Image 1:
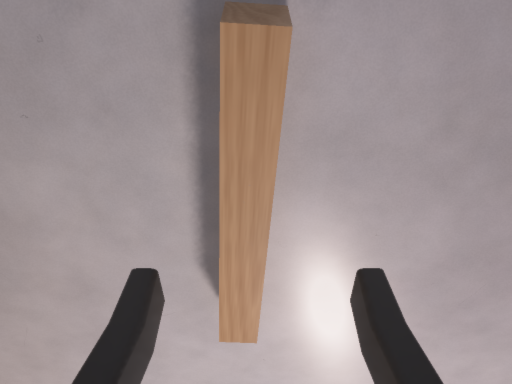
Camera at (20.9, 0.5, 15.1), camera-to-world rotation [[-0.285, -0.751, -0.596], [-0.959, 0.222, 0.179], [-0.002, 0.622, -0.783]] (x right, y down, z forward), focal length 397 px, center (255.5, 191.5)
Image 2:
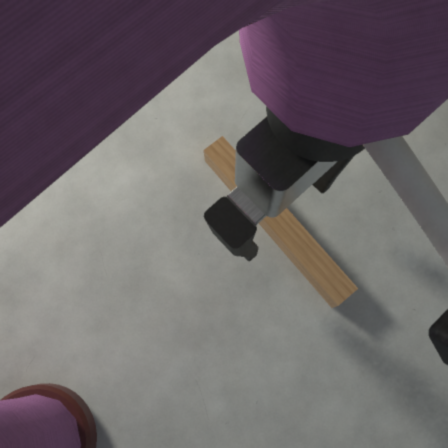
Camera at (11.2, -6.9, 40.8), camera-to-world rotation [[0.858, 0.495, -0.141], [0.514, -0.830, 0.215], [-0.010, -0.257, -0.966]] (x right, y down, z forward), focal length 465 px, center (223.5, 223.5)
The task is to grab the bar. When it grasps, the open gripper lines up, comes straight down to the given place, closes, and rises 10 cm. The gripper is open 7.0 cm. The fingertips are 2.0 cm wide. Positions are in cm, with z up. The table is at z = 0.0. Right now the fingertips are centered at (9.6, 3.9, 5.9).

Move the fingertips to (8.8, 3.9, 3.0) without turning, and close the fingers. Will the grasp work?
No.

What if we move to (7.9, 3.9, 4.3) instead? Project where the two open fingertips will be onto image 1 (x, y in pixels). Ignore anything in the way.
(186, 281) and (351, 281)

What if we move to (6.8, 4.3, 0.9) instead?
(195, 243) and (333, 243)

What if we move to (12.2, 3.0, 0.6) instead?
(177, 147) and (340, 147)
